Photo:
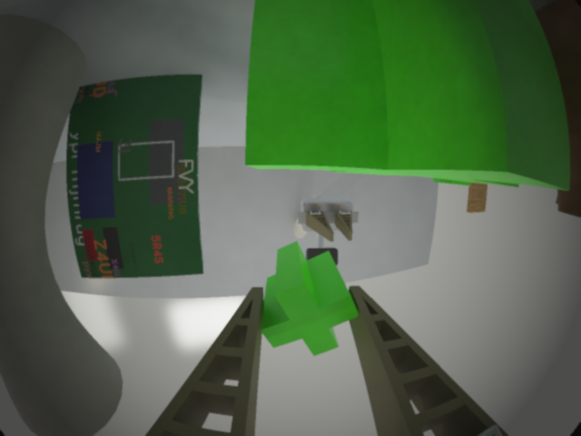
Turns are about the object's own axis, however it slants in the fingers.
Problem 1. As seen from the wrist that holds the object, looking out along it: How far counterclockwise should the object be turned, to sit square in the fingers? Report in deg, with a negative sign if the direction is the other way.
-26
